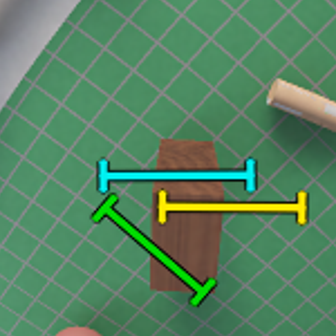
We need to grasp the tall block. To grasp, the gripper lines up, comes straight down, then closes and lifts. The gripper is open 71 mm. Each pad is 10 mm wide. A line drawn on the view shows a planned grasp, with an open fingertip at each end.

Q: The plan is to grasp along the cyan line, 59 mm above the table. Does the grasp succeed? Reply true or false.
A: true
